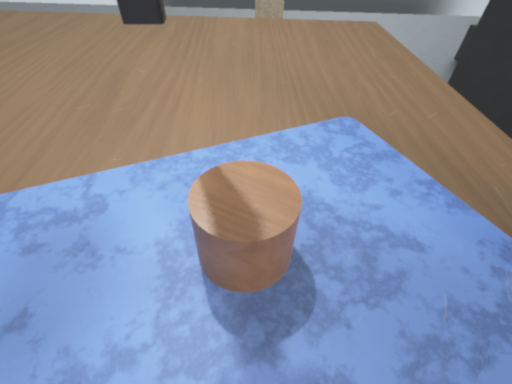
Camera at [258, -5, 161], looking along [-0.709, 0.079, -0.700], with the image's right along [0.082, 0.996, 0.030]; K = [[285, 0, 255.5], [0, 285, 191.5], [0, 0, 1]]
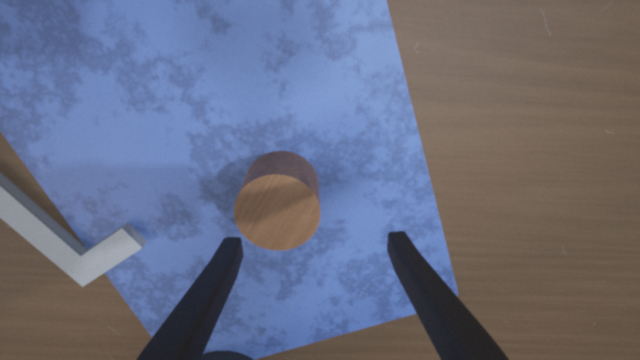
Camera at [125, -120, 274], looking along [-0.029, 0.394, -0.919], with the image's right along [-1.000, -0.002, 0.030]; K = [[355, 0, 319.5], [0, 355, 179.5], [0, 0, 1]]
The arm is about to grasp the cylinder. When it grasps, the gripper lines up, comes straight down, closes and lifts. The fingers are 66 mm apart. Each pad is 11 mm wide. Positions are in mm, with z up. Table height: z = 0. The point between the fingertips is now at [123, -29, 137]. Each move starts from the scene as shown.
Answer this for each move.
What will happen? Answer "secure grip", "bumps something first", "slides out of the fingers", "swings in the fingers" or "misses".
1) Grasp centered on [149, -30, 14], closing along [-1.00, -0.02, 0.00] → slides out of the fingers
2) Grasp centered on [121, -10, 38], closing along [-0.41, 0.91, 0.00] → slides out of the fingers
